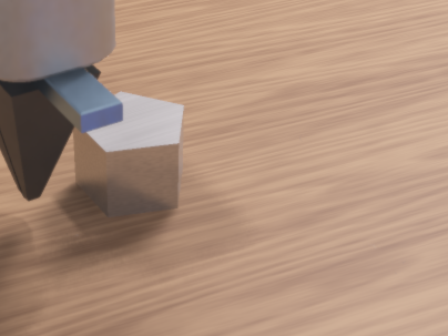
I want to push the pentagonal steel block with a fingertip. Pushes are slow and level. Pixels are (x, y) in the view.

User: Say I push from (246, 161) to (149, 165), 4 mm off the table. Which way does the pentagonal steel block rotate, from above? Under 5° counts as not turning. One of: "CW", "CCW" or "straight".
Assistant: CCW
